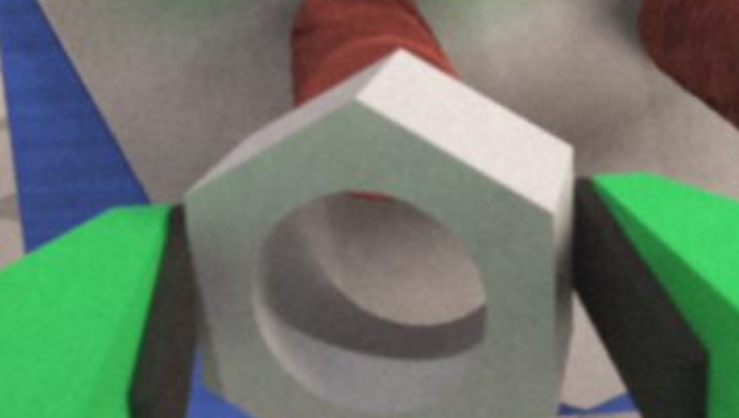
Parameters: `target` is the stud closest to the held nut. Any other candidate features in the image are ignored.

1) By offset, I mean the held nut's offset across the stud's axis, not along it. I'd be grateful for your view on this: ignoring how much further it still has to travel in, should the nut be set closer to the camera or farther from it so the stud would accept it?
closer
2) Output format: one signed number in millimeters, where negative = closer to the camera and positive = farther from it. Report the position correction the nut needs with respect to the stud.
-4.9
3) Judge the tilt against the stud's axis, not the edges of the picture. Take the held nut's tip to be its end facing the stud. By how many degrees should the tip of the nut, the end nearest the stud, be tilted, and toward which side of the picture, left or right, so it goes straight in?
18° to the left
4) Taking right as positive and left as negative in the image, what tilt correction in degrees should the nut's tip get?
-18°
